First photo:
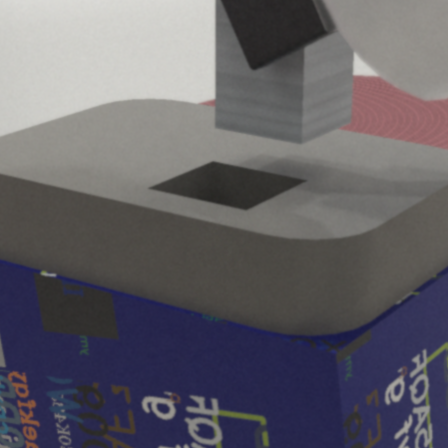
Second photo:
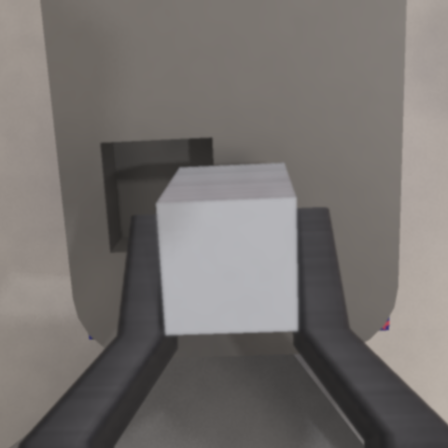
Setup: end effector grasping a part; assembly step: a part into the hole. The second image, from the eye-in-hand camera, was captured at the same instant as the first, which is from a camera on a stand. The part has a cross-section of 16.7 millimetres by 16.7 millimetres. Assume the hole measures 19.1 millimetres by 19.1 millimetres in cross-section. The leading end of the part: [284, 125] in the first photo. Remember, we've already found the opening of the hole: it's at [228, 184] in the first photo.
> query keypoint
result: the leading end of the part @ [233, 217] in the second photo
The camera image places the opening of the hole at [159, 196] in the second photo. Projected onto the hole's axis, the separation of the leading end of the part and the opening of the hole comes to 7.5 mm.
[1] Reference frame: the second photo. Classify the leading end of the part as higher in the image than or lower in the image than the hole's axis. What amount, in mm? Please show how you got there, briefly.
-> Tip at [233, 217], hole at [159, 196]
Gap along the axis ≈ 7.5 mm
Pushed straight in, it lands at [234, 209]
Its miss has a component of 11.8 px down in the image
Scale that way ≈ 5.79 px/mm
Offset = 11.8 / 5.79 = 2.0 mm
Answer: 2.0 mm lower

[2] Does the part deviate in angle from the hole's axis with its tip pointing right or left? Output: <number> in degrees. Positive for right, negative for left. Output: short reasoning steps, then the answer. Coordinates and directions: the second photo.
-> Tip at [233, 217]
30 mm back along its center line: [229, 260]
If it were straight, that would be at [229, 260]
The difference has a component of 0.3 px left
At about 7.82 px/mm, that's 0.3 / 7.82 = 0.0 mm
Its back end leans asin(0.0 / 30) = 0° that way
Answer: 0

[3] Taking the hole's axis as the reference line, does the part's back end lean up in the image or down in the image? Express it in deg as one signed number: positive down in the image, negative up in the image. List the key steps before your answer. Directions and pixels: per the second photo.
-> Tip at [233, 217]
30 mm back along its center line: [229, 260]
If it were straight, that would be at [229, 260]
The difference has a component of 0.1 px up in the image
At about 7.63 px/mm, that's 0.1 / 7.63 = 0.0 mm
Its back end leans asin(0.0 / 30) = 0° that way
Answer: 0

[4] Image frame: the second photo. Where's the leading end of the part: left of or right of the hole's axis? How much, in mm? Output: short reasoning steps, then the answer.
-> Tip at [233, 217], hole at [159, 196]
Gap along the axis ≈ 7.5 mm
Pushed straight in, it lands at [234, 209]
Its miss has a component of 74.6 px right
Scale that way ≈ 5.79 px/mm
Offset = 74.6 / 5.79 = 12.9 mm
Answer: 12.9 mm right
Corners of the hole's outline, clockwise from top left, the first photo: [146, 188], [212, 161], [308, 180], [246, 210]
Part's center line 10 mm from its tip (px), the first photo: [285, 66]
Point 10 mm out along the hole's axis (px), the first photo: [229, 124]
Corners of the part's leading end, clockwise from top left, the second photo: [179, 167], [284, 162], [286, 265], [185, 268]
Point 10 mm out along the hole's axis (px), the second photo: [153, 206]
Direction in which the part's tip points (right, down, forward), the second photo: [0.05, -0.33, 0.94]
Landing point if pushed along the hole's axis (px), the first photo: [282, 168]
